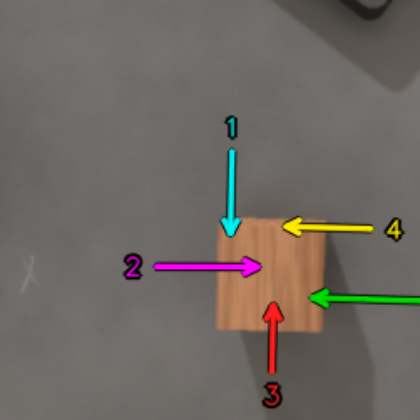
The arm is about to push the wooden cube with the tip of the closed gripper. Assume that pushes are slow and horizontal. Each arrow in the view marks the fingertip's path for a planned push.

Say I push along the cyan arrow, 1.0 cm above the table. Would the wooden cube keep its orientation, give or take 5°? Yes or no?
No

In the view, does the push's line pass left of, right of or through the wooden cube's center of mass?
Left of it

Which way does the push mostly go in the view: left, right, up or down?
down

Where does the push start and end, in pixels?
From (232, 151) to (230, 233)
